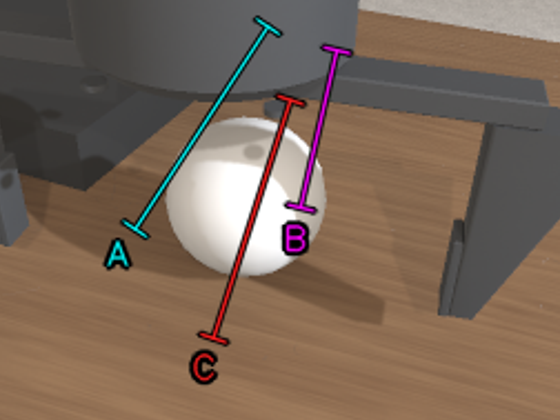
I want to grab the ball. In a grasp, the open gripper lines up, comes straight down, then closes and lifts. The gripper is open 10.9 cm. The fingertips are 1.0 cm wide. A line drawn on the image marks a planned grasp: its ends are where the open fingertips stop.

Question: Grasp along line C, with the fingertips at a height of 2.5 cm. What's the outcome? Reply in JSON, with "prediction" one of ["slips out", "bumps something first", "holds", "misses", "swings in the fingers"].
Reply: {"prediction": "holds"}
